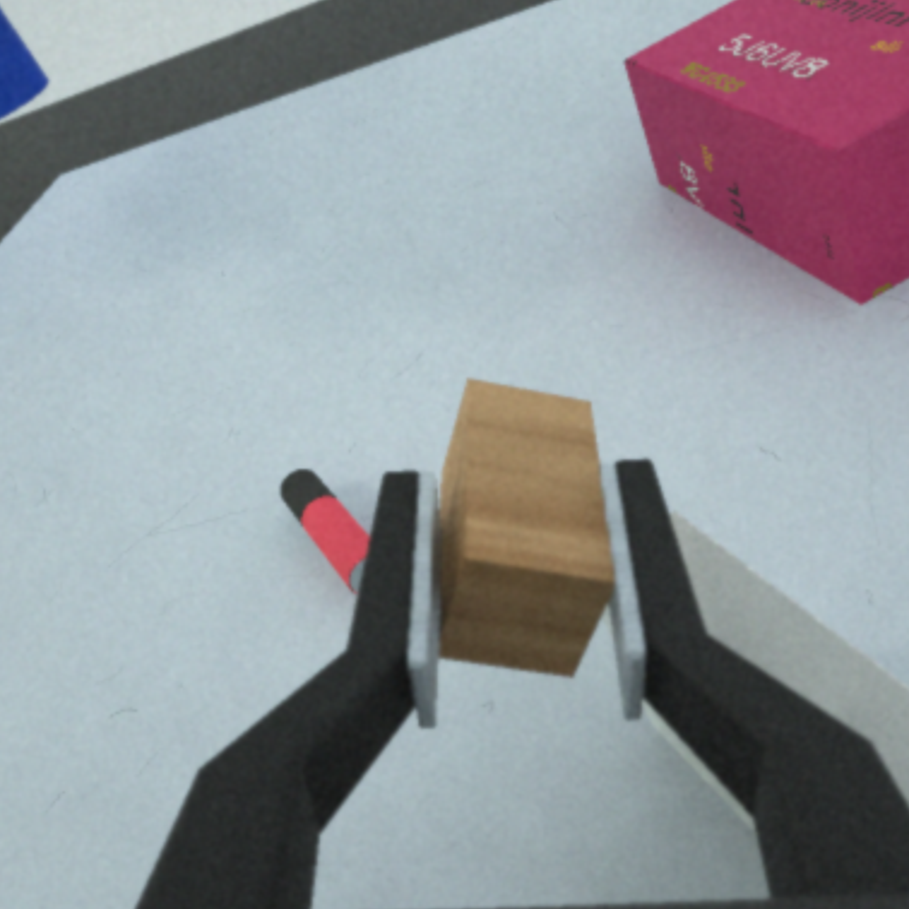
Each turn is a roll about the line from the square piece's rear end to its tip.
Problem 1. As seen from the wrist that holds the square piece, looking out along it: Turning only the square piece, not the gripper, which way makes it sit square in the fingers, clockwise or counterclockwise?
Counterclockwise

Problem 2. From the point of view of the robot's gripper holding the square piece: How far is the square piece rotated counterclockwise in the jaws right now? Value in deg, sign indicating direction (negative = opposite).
-17
